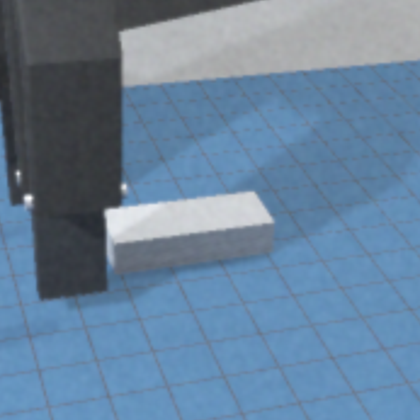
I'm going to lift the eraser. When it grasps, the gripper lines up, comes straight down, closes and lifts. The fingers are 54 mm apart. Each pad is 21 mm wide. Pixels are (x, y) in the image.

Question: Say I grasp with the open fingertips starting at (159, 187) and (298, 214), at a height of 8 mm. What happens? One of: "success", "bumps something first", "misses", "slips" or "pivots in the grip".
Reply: slips
